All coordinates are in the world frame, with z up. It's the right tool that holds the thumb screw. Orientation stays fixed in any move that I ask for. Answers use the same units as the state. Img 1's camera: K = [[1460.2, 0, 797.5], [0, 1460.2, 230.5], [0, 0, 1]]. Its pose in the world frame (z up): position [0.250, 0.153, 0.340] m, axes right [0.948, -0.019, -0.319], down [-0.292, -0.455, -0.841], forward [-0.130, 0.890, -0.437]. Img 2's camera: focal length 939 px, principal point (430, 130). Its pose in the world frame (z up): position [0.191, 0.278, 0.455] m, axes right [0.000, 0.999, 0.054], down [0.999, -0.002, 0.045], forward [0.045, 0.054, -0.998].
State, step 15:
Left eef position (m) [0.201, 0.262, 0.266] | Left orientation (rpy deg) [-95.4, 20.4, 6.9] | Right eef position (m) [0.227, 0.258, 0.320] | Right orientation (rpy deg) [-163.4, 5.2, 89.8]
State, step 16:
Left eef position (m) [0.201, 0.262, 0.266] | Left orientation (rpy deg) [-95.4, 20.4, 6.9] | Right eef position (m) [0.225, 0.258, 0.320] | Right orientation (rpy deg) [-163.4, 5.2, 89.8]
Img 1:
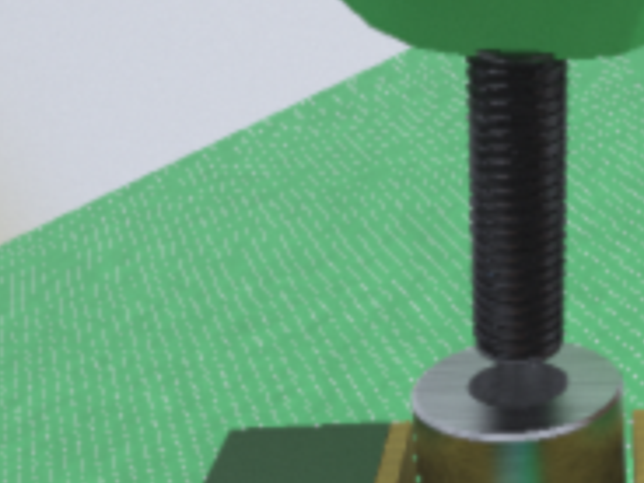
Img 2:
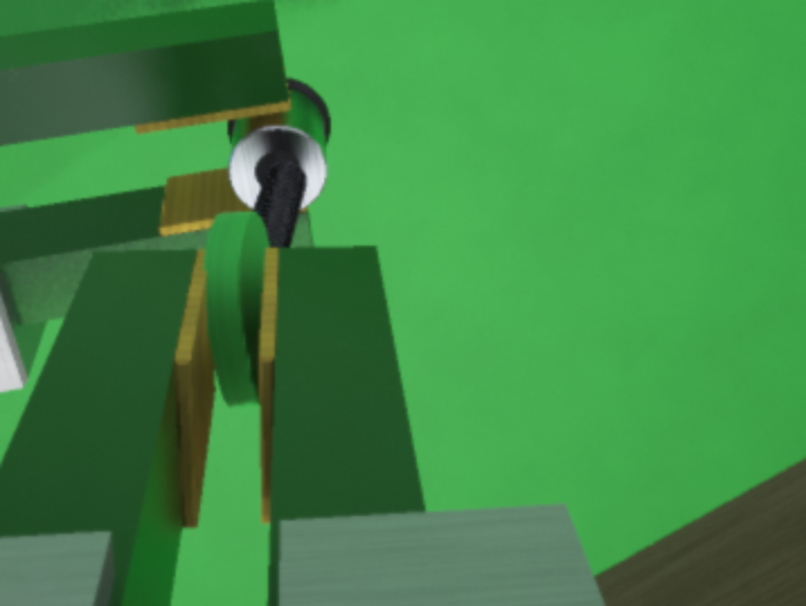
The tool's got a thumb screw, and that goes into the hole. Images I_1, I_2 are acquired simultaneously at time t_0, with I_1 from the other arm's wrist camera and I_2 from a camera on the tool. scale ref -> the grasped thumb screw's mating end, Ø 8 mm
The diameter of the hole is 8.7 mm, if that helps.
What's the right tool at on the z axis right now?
0.320 m
